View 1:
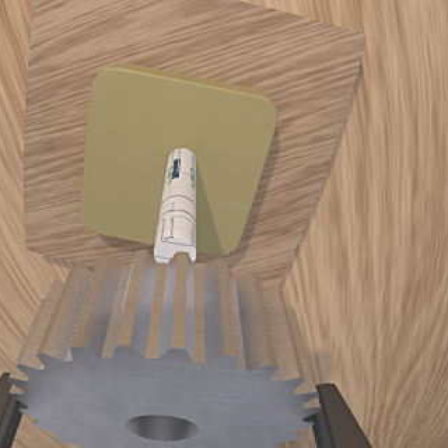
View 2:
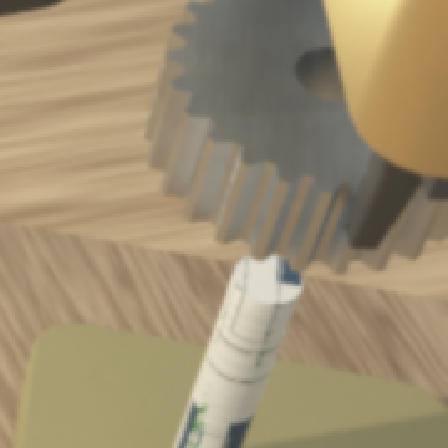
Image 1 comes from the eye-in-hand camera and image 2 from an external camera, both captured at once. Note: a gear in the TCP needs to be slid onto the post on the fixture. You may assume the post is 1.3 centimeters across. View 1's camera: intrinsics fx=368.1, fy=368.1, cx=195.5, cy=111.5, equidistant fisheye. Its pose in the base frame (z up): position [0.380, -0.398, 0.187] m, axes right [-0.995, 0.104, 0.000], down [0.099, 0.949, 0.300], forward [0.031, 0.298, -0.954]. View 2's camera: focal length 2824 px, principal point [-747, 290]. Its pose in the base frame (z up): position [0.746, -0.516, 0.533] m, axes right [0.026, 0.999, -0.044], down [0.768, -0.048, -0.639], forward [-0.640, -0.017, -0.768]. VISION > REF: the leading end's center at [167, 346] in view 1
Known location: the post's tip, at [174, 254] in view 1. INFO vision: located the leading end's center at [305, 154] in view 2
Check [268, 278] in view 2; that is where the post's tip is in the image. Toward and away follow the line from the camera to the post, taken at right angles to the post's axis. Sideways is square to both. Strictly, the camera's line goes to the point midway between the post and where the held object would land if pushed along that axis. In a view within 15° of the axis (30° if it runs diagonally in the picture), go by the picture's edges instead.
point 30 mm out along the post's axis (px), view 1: [169, 330]
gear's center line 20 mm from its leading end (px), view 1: [162, 422]
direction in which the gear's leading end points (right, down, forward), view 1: [0.00, -0.30, 0.95]
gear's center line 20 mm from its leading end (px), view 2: [332, 80]
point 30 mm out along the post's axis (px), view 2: [305, 176]
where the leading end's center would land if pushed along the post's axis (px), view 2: [261, 278]
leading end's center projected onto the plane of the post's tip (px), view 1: [174, 250]
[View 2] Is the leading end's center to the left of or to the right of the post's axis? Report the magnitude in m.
left, 0.0013 m
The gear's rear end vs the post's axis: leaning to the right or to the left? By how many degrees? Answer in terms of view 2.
0°
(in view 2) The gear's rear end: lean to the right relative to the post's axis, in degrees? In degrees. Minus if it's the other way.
0
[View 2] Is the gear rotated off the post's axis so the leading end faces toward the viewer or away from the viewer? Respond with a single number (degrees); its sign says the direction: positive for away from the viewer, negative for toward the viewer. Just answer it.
0
